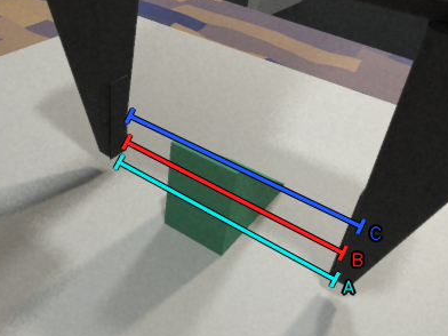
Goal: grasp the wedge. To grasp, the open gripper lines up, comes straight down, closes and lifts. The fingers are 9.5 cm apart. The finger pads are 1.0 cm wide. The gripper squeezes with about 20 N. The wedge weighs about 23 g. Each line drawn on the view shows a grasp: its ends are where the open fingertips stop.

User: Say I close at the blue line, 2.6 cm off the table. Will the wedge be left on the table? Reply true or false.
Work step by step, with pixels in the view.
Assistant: Open fingertips: (129, 115) and (360, 226)
Way in: clear.
The fingers overlap it by 0.4 cm from their tips.
Width at the pads: 2.5 cm
Once gripped, the pads press on it head-on.
Weight: about 23 g
Center of mass: (221, 188), 0.3 cm horizontally from the middle of where it's gripped
The pads can hold that.
Answer: false
